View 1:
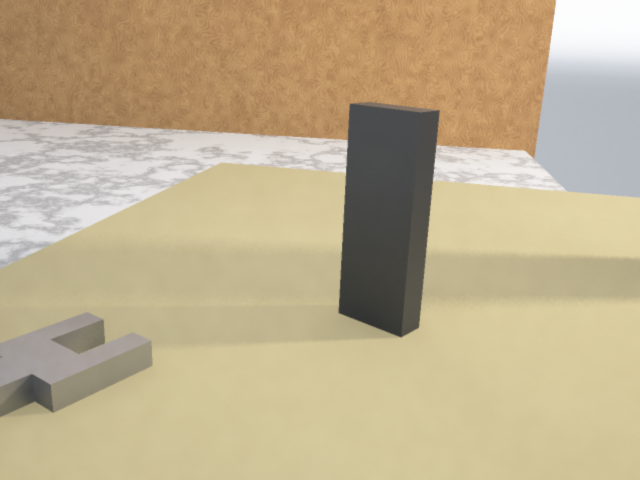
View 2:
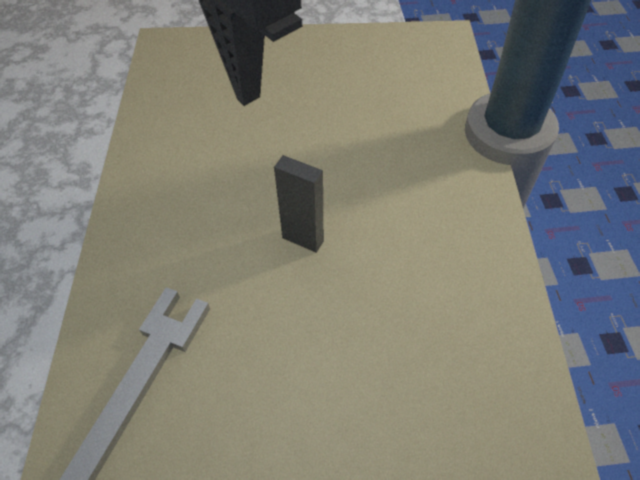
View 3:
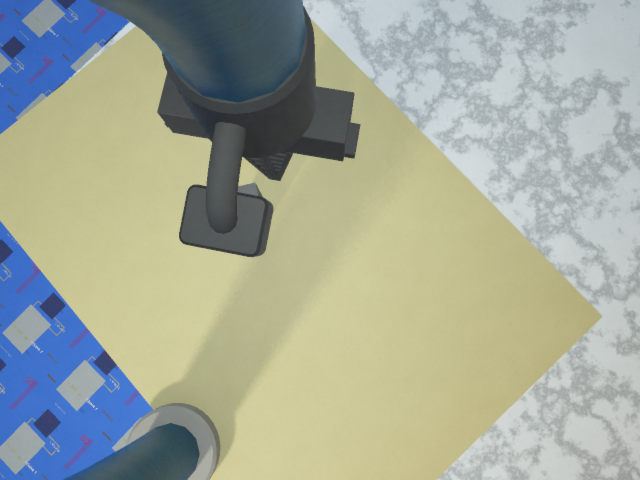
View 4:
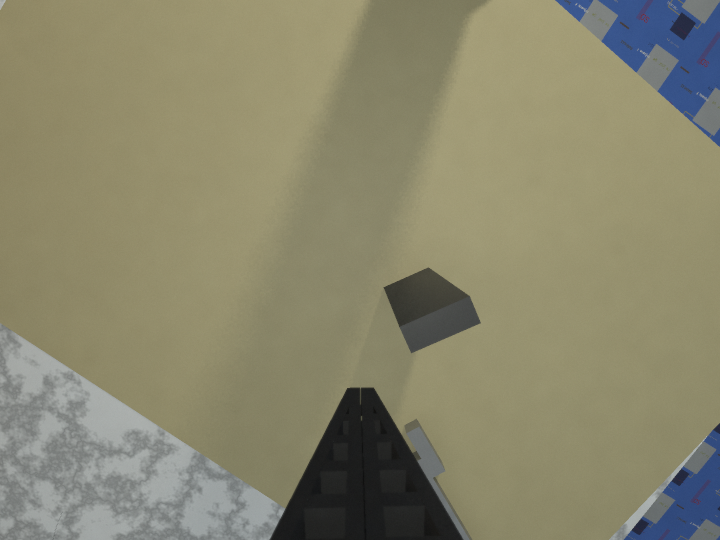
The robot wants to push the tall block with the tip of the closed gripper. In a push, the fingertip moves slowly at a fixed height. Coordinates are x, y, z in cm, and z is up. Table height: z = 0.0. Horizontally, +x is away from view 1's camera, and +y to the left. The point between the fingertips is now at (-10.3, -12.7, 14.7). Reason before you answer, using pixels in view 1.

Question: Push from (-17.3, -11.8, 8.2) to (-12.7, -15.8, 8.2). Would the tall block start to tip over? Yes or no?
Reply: Center of mass: (385, 219)
Path: (302, 155) to (399, 140)
The push is 8.2 cm up, and the edge of the base is 0.7 cm past the center of mass.
Tipping takes table friction over about 0.1, and most tables have more.
Answer: Yes
